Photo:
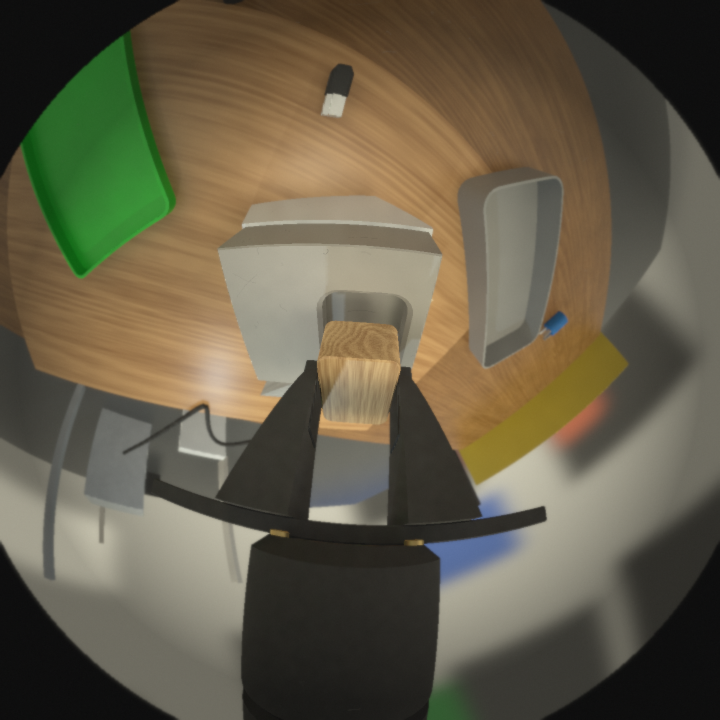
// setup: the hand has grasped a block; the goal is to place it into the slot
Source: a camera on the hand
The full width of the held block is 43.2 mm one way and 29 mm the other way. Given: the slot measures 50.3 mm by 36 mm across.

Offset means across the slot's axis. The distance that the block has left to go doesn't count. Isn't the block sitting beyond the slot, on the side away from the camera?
Yes
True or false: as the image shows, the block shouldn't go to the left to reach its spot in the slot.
True
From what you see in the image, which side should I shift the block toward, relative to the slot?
The right
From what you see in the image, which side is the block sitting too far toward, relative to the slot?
The left
